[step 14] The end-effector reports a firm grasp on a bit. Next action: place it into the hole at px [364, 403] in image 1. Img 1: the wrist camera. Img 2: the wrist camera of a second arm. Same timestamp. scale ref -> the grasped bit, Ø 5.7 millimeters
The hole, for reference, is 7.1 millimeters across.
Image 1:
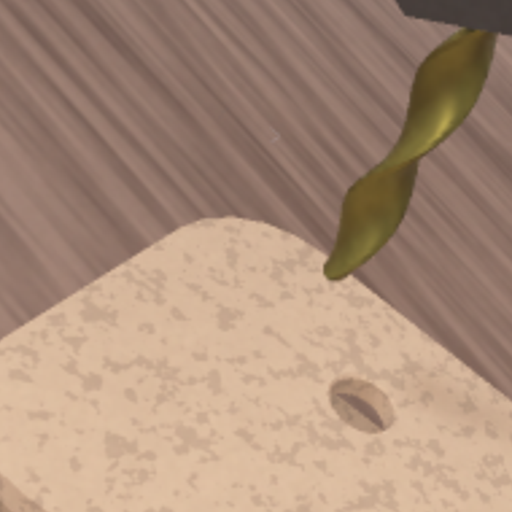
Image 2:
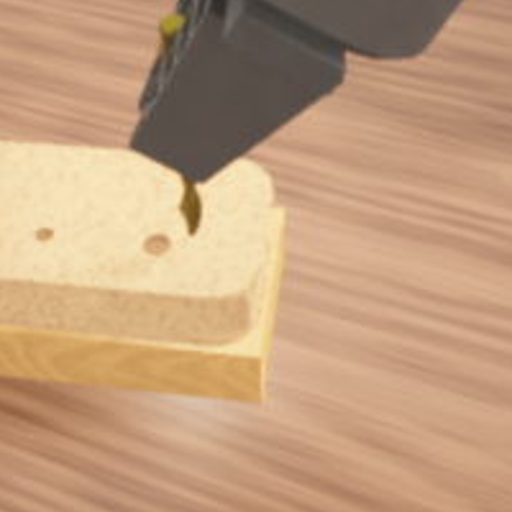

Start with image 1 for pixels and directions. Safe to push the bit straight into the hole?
Not yet. Tilt the bit's tail end 5 degrees closer to the camera, pivoting on its lower end. Move the bit 9 mm right and 4 mm closer to the camera. Then guide it straight in.
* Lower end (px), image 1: (338, 267)
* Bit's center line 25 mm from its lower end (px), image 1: (466, 53)
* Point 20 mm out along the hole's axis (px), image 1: (455, 268)
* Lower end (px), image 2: (192, 227)
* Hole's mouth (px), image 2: (156, 244)
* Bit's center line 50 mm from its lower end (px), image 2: (177, 71)
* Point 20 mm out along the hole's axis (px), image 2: (150, 185)
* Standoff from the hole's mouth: 10 mm
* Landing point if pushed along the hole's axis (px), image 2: (194, 255)
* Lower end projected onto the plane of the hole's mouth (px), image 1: (300, 332)
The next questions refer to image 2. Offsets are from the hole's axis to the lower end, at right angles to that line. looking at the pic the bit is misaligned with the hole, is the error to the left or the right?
to the right
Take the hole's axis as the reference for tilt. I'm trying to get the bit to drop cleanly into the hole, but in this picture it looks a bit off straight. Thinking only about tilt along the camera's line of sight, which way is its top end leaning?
Toward the camera
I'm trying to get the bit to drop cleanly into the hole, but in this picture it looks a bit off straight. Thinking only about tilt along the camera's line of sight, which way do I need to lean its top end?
Away from the camera
